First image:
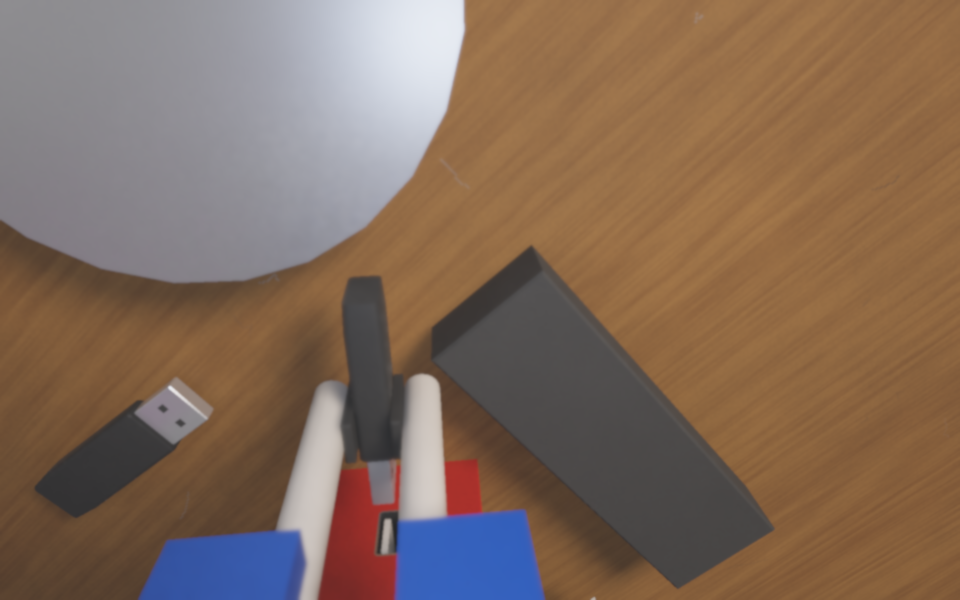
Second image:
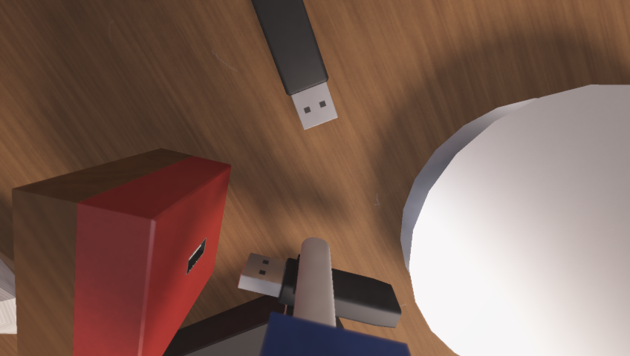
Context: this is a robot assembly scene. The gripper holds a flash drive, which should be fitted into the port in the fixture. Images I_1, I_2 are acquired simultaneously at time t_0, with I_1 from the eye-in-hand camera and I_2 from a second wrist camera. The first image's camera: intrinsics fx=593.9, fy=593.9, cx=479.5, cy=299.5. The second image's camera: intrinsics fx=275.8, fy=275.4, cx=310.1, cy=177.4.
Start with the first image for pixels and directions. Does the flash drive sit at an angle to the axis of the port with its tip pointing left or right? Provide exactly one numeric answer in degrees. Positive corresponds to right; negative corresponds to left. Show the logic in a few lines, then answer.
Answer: Tip at (384, 484)
30 mm back along its center line: (371, 367)
If it were straight, that would be at (367, 366)
The difference has a component of 3.5 px right
At about 5.16 px/mm, that's 3.5 / 5.16 = 0.7 mm
Its tail end leans asin(0.7 / 30) = 1° that way, so its tip points left
Answer: -1

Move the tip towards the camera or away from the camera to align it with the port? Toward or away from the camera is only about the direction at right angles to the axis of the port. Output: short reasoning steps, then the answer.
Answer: The first image: tip at (384, 484), port at (389, 532)
The second image: tip at (244, 268), port at (196, 255)
Let g be the gap along the axis, d the offset away from the first image's camera, and s the offset to the right in the first image
s ≈ 0.5 mm
In the first image it looks 9.7 mm out along the axis: 0.71 g + 0.7 d = 9.7
In the second image it looks 14.1 mm out along the axis: 0.97 g + 0.18 d + 0.18 s = 14.1
Solving: g = 14.6 mm, d = -1.0 mm
Answer: Away
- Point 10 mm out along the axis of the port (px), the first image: (384, 498)
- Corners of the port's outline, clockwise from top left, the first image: (381, 512), (401, 511), (398, 552), (376, 554)
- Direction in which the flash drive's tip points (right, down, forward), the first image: [0.02, 0.91, 0.42]
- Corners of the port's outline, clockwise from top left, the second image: (205, 238), (203, 251), (186, 274), (188, 258)
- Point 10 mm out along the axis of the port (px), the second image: (229, 262)
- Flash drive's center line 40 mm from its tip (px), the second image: (371, 299)
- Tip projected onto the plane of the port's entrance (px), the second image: (195, 258)
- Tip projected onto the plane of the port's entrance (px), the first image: (392, 534)
